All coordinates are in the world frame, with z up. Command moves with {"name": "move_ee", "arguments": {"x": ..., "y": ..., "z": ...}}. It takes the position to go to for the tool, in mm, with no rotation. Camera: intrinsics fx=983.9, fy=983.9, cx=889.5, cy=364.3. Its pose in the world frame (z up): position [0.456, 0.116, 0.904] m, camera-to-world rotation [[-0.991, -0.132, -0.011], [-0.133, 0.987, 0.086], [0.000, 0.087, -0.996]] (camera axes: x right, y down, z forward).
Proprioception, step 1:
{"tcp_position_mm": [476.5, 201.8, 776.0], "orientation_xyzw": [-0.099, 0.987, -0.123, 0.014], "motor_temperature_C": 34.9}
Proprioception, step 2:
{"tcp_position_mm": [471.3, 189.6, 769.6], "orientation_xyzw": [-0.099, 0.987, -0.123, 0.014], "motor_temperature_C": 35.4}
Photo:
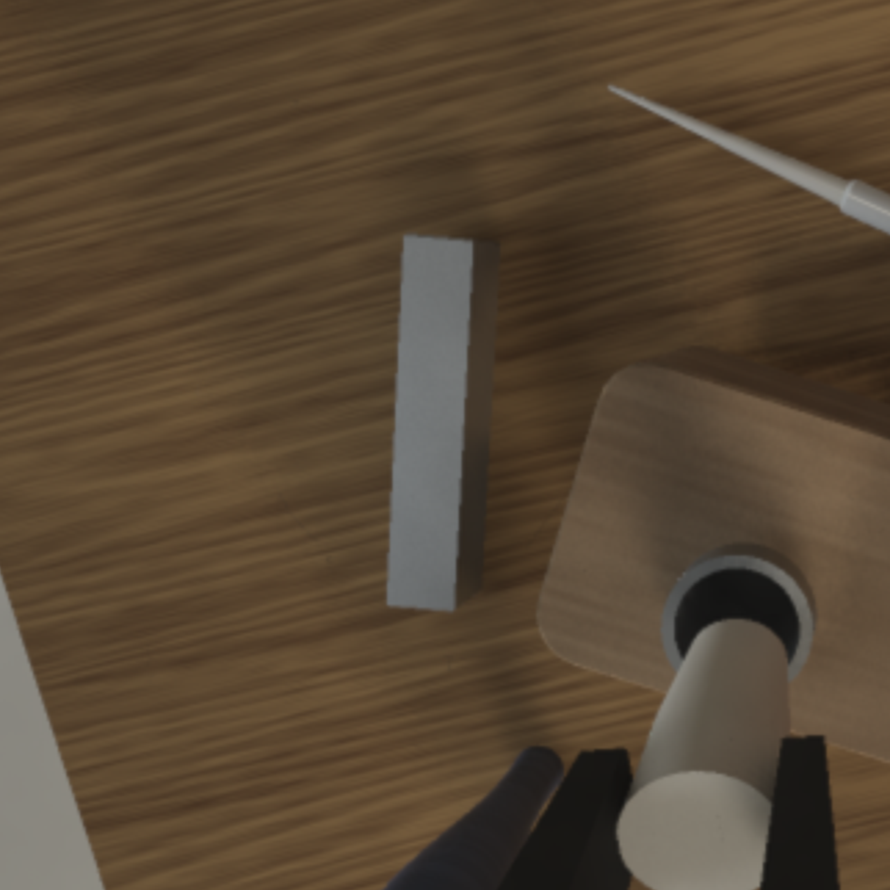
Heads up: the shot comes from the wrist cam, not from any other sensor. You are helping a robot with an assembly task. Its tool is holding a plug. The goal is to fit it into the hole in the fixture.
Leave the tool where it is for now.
{"name": "move_ee", "arguments": {"x": 471.3, "y": 189.6, "z": 769.6}}
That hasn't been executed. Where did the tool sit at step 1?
[476.5, 201.8, 776.0]
